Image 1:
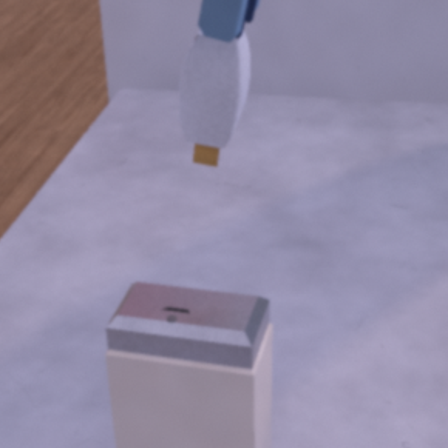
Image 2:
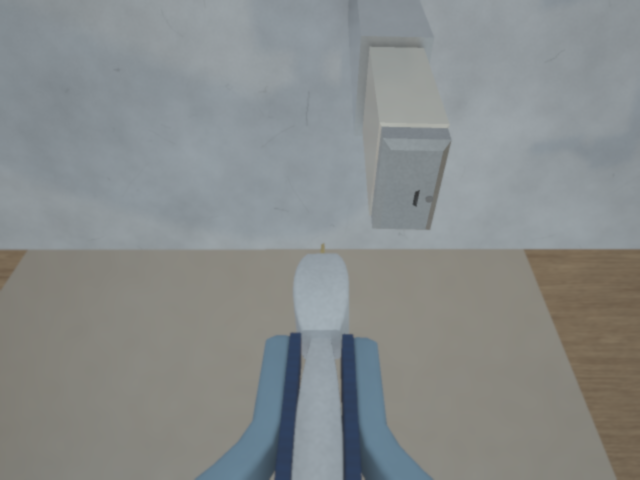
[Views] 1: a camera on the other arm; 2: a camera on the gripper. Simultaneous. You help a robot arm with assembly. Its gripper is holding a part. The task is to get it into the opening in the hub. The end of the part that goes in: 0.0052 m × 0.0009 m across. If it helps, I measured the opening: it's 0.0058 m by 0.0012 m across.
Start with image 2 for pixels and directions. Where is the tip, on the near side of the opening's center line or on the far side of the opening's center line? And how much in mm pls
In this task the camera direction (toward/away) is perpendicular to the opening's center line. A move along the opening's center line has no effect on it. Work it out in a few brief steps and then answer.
Image 2: tip at (323, 251), opening at (415, 198)
Image 1: tip at (205, 164), opening at (176, 309)
Let g be the gap along the axis, d the offset away from image 2's camera, and s the offset to the right in image 2
s ≈ -23.3 mm
In image 2 it looks 7.6 mm out along the axis: 0.64 g + 0.76 d + 0.11 s = 7.6
In image 1 it looks 7.5 mm across the axis (right is positive): -0.99 d - 0.16 s = 7.5
Solving: g = 20.4 mm, d = -3.8 mm
=> near side, 3.8 mm
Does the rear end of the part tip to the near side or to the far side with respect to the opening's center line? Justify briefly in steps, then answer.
If it were straight, the part would be seen about 45° from end-on
It's seen about 37° from end-on
Its rear end leans 45 - 37 = 8° to the near side, so its tip points to the far side
=> near side
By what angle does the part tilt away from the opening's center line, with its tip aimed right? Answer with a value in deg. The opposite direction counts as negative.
-1
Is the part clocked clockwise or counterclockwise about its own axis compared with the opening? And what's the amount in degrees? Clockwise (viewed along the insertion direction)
counterclockwise, 3°
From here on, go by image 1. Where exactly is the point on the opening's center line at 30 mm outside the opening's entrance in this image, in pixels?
(168, 171)
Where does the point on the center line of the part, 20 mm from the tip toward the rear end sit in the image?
(216, 71)
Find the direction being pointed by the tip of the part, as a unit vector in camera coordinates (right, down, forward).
[-0.09, 0.80, 0.59]
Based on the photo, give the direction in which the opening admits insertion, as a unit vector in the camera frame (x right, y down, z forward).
[0.05, 0.83, 0.56]
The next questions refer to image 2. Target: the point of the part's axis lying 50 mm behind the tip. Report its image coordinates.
(318, 465)
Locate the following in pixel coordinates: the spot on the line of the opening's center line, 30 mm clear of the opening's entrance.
(433, 287)
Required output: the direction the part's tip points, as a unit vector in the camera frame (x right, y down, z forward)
[0.02, -0.58, 0.81]
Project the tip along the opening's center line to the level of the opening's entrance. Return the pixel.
(324, 195)
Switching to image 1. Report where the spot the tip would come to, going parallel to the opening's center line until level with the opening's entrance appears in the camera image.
(208, 249)
